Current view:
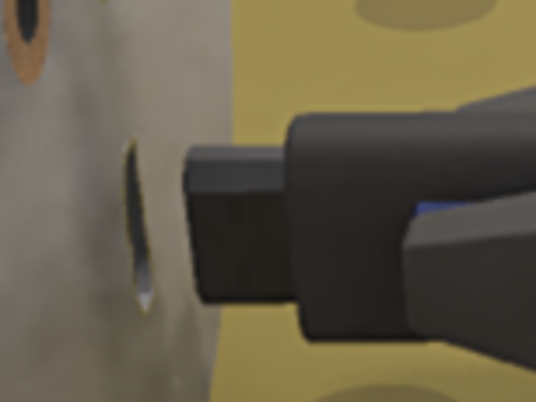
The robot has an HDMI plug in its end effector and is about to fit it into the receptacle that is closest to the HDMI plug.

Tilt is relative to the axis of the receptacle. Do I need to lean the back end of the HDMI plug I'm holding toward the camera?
Yes.
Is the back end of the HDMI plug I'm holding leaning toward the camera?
No.
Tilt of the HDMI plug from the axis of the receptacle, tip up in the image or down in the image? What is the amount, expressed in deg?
down, 1.6°
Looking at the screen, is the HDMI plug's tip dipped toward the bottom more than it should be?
Yes
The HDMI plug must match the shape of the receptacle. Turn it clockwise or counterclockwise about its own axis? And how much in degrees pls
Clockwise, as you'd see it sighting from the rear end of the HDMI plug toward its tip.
clockwise, 0.5°
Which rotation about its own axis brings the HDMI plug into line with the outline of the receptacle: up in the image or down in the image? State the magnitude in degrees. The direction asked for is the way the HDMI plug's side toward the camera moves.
up, 0.5°
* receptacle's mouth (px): (136, 233)
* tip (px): (192, 231)
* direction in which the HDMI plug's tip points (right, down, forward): [-1.00, 0.01, 0.06]
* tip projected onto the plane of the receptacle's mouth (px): (136, 230)
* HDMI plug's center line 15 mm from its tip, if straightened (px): (366, 234)
